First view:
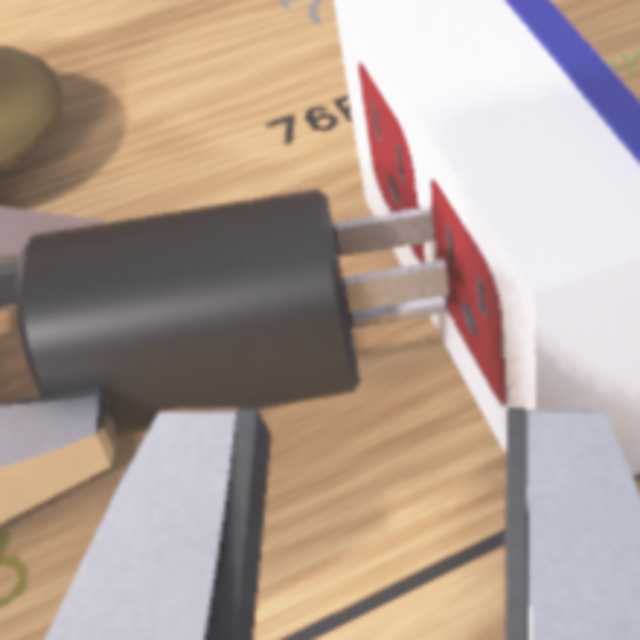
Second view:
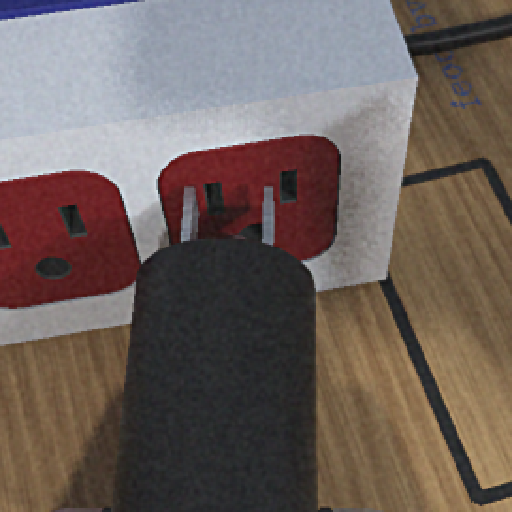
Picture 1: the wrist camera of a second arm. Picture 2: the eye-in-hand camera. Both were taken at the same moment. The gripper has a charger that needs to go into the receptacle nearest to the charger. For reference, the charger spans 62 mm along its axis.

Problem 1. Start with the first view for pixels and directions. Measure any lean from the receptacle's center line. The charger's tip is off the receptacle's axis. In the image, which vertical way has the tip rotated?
Down
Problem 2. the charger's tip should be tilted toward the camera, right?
no
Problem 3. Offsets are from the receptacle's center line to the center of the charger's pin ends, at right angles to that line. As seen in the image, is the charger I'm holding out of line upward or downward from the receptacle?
upward
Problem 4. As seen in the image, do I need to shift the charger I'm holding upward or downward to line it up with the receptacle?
downward
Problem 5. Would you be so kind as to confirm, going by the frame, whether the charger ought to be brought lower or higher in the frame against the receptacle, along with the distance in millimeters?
Lower, 4.4 mm
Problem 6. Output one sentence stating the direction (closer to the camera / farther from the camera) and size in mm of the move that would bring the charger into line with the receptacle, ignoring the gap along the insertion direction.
Move it 1.0 mm closer to the camera.
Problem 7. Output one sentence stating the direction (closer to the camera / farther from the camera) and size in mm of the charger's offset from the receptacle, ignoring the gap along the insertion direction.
The charger is 1.0 mm farther from the camera.
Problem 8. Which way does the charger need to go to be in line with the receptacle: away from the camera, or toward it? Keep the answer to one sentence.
It needs to go toward the camera.
